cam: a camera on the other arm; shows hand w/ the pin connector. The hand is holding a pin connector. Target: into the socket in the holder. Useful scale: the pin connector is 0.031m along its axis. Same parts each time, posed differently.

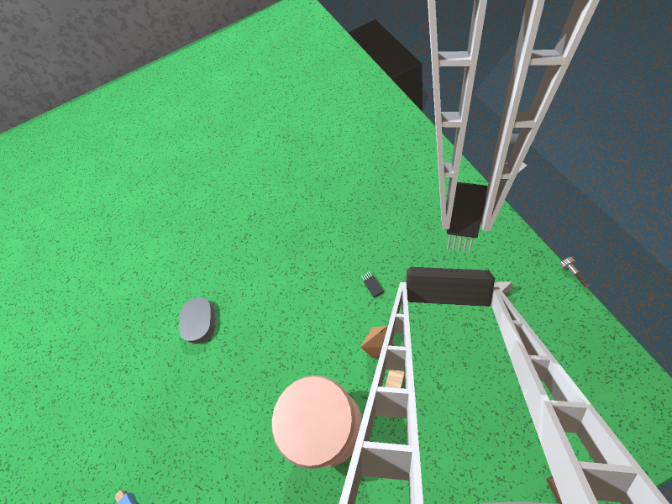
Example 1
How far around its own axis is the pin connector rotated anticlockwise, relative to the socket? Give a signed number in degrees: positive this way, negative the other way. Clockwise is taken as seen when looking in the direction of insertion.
-2
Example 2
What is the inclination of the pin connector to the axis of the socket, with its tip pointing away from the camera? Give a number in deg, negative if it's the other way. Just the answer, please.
-3
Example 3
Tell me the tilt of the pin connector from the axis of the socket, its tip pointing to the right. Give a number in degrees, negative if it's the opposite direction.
-5
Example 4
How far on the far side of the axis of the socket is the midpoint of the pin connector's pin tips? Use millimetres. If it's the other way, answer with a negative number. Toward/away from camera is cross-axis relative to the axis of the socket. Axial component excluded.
-1
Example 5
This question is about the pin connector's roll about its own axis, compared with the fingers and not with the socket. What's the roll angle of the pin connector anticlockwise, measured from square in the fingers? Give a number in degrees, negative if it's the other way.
0
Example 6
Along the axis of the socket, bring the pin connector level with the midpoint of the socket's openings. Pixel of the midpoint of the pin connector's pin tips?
(456, 271)
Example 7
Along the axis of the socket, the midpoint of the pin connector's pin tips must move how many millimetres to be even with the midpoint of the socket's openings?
11 mm

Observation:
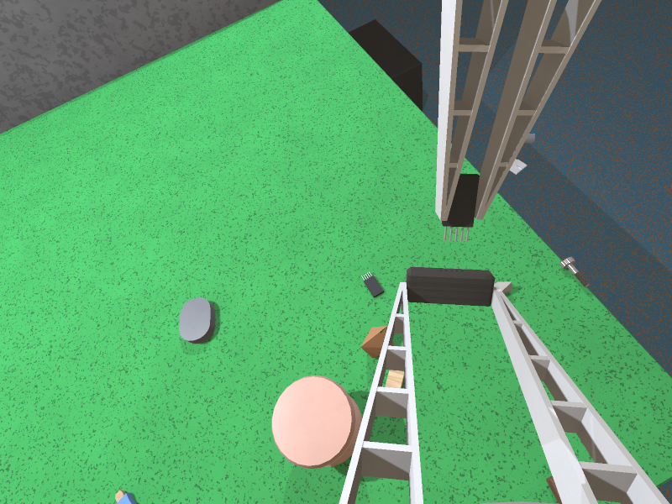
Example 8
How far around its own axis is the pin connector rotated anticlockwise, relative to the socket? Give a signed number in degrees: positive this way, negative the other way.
0
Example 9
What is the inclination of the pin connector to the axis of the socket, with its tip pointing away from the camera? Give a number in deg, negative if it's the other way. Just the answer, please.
0
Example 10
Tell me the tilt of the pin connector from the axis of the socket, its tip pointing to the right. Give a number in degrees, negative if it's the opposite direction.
0
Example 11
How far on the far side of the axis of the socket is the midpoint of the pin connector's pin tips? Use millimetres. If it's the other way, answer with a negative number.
0
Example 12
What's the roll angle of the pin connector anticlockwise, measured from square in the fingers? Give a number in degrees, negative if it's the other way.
-13
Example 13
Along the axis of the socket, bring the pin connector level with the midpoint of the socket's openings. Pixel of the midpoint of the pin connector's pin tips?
(452, 270)
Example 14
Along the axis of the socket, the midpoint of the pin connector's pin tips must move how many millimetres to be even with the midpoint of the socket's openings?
15 mm

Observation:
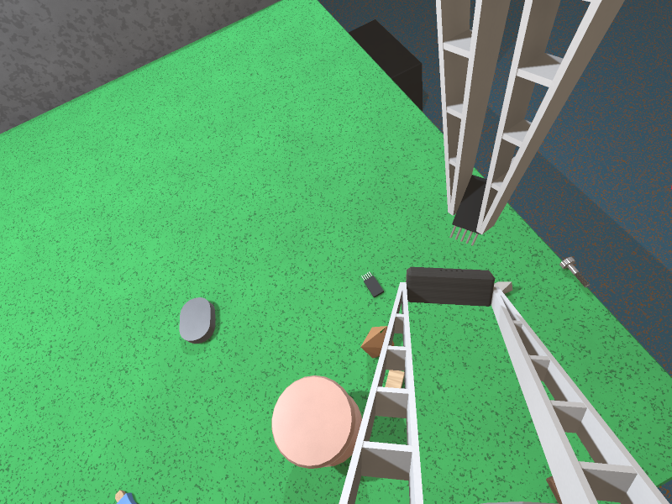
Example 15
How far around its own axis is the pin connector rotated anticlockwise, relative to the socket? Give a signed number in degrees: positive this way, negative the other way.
-15
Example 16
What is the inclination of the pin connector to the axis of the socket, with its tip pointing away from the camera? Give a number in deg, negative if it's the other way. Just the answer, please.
15
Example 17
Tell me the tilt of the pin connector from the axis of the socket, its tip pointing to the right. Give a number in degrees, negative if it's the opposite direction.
-14
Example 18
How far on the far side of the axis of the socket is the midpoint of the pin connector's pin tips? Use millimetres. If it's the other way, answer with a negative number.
-4
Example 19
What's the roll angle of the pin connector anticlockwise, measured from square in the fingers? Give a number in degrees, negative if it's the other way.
29
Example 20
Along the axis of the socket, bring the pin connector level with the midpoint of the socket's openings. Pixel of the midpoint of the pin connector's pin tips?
(457, 274)
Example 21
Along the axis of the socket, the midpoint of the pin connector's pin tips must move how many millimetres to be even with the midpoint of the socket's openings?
17 mm

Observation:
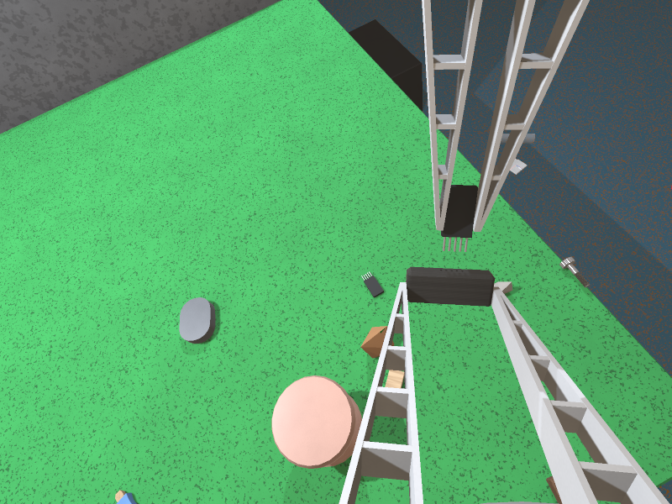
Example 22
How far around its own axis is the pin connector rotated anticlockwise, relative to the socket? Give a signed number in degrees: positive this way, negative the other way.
0
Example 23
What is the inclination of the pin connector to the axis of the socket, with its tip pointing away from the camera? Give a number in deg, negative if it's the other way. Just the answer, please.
0
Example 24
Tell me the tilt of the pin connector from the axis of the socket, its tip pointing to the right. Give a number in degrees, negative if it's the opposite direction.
0
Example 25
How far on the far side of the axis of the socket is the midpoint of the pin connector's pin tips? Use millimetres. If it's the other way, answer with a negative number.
0
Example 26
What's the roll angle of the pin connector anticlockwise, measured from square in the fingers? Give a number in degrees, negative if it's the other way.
0
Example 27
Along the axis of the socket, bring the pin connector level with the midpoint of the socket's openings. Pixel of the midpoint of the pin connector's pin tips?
(452, 270)
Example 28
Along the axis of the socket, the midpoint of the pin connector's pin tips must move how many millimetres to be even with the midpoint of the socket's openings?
10 mm

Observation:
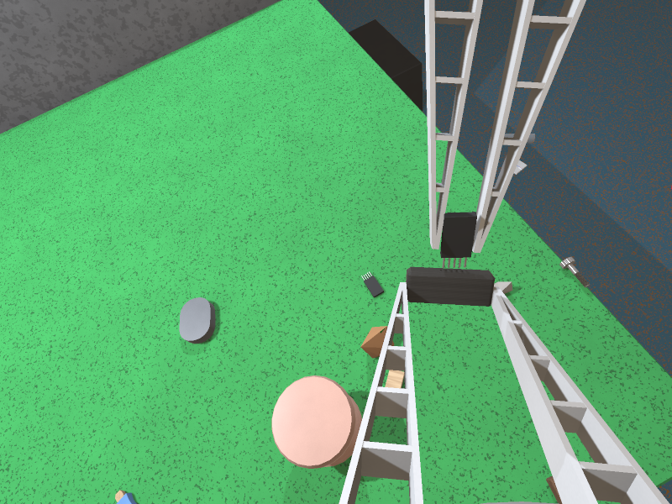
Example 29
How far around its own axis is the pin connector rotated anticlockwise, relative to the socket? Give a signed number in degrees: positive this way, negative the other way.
1
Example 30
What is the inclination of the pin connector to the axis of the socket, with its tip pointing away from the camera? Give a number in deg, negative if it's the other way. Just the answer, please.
21
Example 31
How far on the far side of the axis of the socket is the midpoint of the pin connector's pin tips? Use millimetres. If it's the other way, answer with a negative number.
1
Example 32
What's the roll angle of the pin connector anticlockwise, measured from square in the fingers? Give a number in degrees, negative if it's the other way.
1
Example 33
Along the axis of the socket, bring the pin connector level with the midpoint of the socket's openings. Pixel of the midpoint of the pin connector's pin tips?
(453, 269)
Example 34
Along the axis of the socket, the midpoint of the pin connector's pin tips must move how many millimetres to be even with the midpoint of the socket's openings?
1 mm
